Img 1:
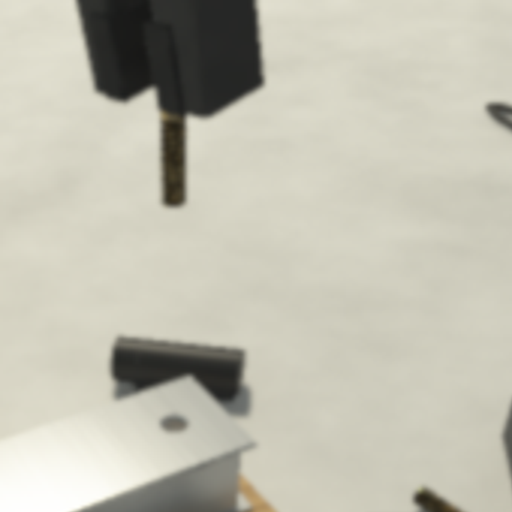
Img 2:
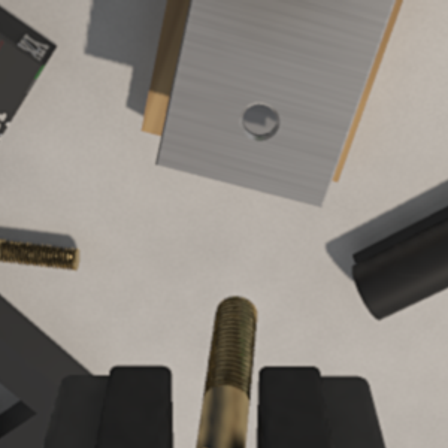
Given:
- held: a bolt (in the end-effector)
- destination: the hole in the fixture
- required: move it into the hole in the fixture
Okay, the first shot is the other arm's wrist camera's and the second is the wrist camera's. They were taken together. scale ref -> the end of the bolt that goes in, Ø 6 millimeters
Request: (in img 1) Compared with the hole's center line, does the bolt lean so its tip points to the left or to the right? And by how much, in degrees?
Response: 0.2° right
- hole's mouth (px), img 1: [174, 423]
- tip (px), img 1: [173, 202]
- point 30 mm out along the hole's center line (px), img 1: [174, 327]
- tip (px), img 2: [236, 312]
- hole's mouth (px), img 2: [259, 121]
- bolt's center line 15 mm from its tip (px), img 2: [228, 381]
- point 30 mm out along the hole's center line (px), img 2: [250, 198]
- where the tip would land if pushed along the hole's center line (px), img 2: [259, 121]
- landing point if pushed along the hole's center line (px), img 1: [174, 423]
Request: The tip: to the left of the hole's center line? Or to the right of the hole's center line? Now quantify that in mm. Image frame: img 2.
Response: 0 mm
